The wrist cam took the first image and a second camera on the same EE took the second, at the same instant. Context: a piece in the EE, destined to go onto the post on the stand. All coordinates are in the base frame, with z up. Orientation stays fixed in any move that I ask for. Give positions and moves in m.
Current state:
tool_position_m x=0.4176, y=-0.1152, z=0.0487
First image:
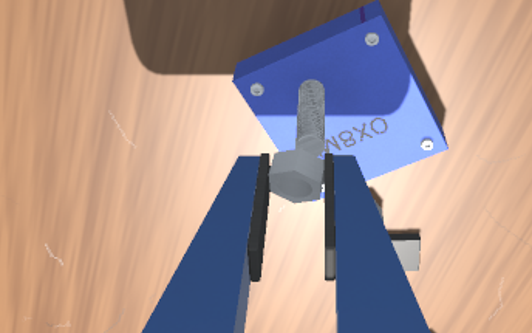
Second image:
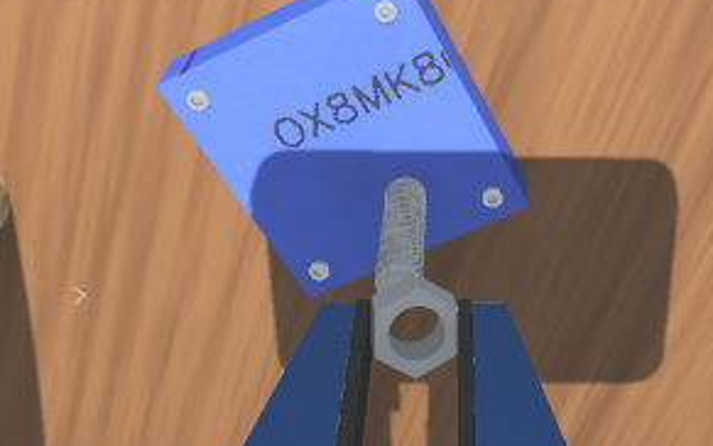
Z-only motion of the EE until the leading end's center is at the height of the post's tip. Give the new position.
x=0.4176, y=-0.1152, z=0.0412
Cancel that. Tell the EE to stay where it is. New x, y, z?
x=0.4176, y=-0.1152, z=0.0487
